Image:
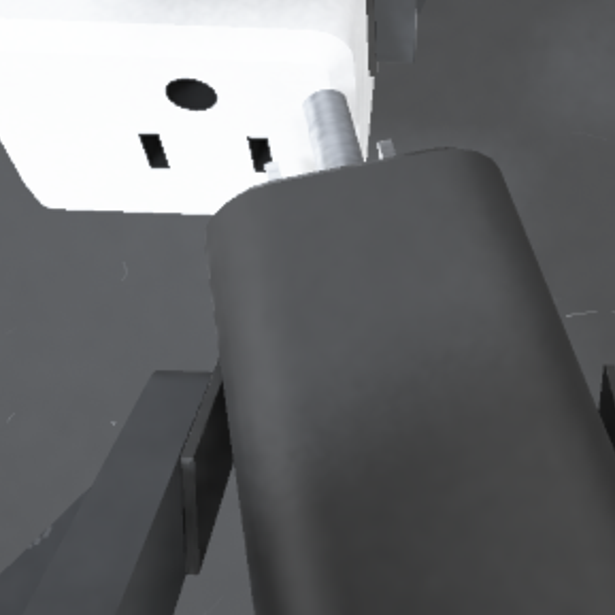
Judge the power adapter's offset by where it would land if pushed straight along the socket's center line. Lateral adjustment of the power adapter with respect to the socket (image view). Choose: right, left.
Left
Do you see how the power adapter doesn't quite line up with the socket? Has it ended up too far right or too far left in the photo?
It's ended up too far right.
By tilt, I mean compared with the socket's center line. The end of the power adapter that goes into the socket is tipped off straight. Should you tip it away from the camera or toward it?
toward
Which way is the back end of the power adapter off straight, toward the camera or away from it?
Toward the camera, by 7.1°.
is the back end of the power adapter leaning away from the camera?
no
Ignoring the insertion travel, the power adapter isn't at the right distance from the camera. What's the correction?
Move it farther from the camera.
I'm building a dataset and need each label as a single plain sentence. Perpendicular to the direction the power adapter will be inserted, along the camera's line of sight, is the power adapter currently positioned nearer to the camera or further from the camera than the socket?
It is positioned nearer to the camera.
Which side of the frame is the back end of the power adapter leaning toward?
Right
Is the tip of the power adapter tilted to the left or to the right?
The tip is tilted to the left.
